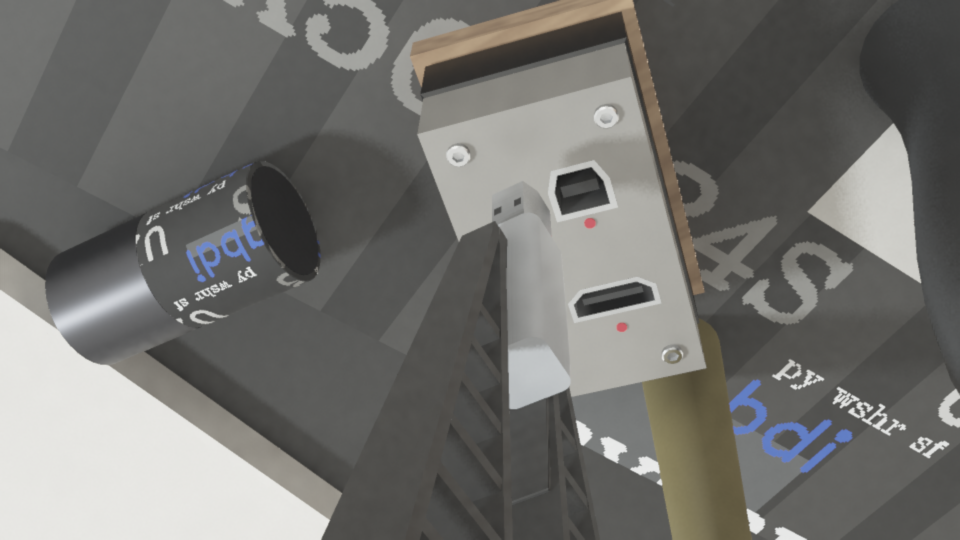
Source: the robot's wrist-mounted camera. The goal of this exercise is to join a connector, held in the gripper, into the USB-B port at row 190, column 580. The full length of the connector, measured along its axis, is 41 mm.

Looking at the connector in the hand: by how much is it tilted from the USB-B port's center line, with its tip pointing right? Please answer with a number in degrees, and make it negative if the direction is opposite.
-1
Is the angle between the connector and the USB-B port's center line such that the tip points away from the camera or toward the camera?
Toward
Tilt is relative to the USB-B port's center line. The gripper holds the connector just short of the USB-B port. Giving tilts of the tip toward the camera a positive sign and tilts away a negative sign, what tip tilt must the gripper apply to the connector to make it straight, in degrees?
-2°
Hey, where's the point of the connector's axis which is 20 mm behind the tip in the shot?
x=520, y=277
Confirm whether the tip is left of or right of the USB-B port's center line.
Left
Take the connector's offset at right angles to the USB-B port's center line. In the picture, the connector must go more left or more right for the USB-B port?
More right
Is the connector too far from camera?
No
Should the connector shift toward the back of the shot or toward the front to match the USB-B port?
Toward the back
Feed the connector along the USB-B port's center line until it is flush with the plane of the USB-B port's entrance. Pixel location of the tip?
x=518, y=170
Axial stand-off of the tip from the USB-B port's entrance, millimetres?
10.8 mm
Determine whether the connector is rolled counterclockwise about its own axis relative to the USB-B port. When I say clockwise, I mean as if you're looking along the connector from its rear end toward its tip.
Yes
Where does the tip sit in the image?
x=517, y=203
